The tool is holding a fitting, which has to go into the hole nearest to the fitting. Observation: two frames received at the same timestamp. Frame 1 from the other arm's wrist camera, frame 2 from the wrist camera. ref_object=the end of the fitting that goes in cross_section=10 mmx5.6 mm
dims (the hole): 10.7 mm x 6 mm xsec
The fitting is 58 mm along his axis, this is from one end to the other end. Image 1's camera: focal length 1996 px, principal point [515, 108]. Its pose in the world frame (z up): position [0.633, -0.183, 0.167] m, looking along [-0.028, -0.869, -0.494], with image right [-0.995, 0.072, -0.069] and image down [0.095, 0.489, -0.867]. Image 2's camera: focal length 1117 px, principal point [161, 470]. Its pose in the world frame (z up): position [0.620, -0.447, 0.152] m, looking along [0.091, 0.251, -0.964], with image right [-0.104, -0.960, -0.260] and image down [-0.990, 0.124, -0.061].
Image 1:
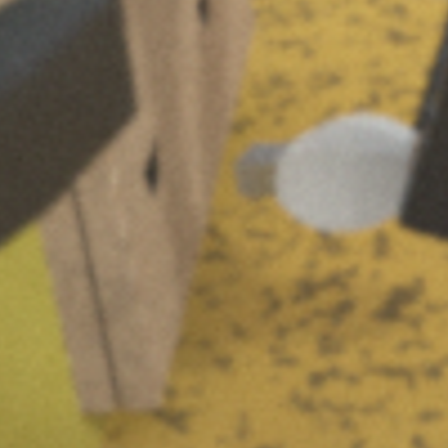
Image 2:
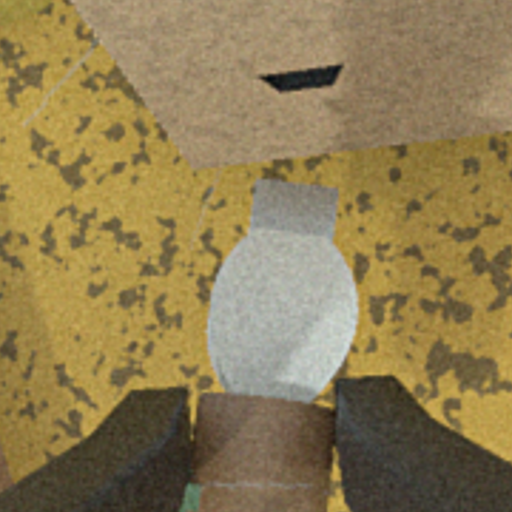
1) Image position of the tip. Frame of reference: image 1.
[244, 172]
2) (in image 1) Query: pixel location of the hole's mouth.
[152, 171]
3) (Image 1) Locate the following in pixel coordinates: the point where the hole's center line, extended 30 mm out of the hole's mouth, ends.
[357, 160]
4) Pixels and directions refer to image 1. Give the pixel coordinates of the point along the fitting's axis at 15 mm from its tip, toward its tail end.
[344, 172]
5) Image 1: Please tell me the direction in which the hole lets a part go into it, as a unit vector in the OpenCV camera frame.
[-1.00, 0.06, 0.04]
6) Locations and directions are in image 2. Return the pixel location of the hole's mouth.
[303, 79]
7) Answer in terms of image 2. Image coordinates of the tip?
[295, 190]
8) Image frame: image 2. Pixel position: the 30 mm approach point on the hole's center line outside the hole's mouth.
[314, 322]
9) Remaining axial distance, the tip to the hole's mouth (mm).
14 mm
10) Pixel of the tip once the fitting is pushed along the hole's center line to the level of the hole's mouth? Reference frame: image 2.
[290, 81]
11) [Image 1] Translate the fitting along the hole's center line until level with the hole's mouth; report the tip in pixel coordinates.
[151, 177]
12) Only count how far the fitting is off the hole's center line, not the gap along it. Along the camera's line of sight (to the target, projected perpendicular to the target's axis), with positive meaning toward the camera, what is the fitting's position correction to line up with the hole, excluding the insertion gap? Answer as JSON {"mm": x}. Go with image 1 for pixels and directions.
{"mm": -1}
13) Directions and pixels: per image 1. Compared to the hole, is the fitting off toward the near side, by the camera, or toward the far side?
Toward the near side, 1 mm.
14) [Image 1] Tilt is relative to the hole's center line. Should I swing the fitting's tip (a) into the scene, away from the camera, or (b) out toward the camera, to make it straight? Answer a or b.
b
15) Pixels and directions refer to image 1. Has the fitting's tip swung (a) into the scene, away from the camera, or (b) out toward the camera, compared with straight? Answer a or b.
a
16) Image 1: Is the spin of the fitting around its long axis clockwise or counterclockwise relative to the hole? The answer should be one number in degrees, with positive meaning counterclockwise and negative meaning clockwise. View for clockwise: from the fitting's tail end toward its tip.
-14.3
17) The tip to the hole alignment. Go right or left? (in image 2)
right
